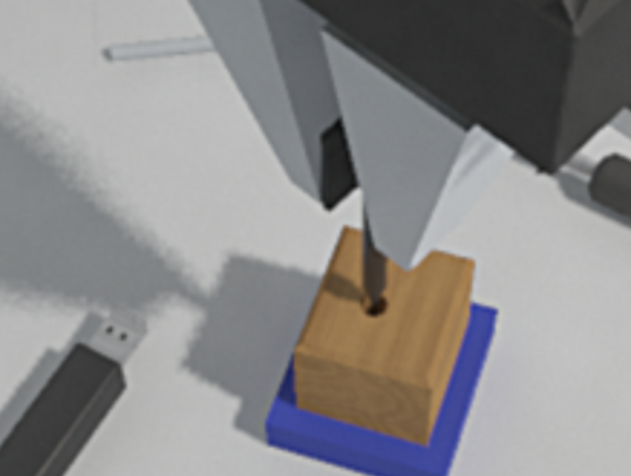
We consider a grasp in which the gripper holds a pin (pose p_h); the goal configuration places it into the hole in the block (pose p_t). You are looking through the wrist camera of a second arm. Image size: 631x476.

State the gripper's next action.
It's lined up and straight, so push it straight in.

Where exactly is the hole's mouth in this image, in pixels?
(373, 304)

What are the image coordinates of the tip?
(373, 304)

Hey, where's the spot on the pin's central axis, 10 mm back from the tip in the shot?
(374, 276)

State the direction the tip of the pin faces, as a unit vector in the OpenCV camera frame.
[0.03, 0.54, 0.84]

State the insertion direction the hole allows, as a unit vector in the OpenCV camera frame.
[0.03, 0.54, 0.84]

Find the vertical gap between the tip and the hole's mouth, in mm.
0.2

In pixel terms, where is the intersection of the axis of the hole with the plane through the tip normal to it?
(373, 304)

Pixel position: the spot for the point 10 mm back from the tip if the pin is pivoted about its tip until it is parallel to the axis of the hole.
(374, 276)

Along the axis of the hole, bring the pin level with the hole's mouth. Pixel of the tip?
(373, 304)

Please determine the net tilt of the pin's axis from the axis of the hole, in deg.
0
